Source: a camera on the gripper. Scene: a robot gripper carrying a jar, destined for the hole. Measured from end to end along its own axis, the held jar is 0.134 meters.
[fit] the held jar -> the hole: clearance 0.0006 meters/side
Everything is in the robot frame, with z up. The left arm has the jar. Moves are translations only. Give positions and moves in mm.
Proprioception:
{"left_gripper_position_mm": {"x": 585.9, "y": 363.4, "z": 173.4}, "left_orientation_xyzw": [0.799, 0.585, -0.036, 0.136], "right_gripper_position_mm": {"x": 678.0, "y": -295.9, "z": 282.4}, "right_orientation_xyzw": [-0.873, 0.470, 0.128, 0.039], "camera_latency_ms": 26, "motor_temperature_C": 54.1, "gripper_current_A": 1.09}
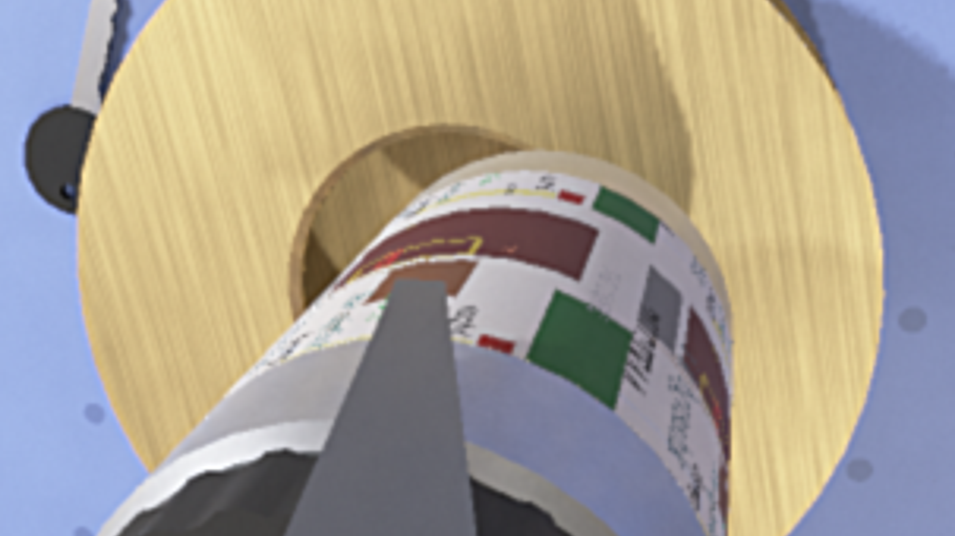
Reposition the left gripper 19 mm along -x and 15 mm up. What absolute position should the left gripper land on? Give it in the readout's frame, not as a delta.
{"x": 566.9, "y": 363.4, "z": 188.4}
